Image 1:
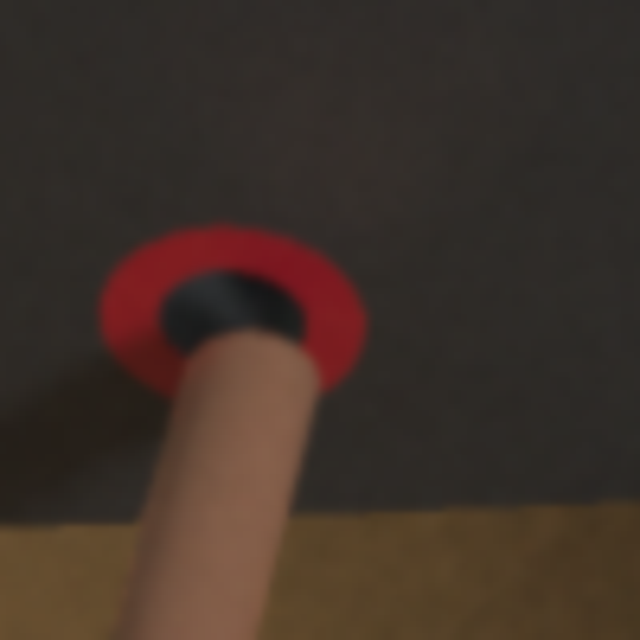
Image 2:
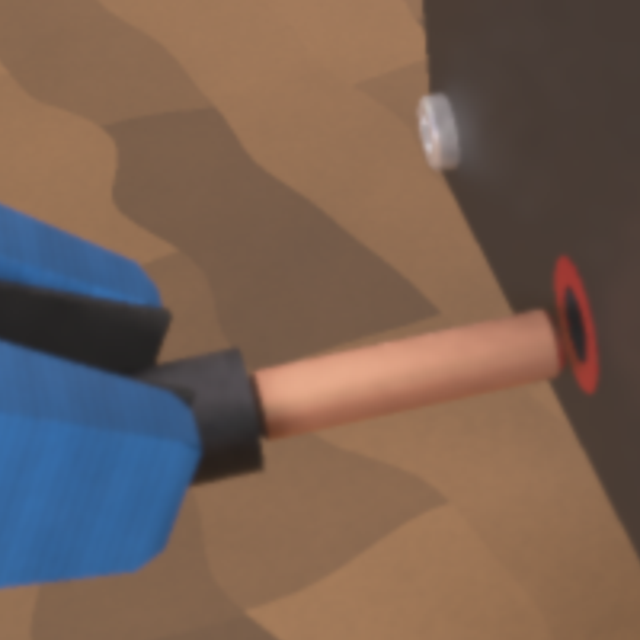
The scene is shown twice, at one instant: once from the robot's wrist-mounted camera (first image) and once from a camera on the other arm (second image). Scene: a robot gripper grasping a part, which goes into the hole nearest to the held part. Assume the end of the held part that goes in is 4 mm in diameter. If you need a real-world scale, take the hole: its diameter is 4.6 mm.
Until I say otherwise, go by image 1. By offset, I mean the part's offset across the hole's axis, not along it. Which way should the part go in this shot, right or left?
It should go left.
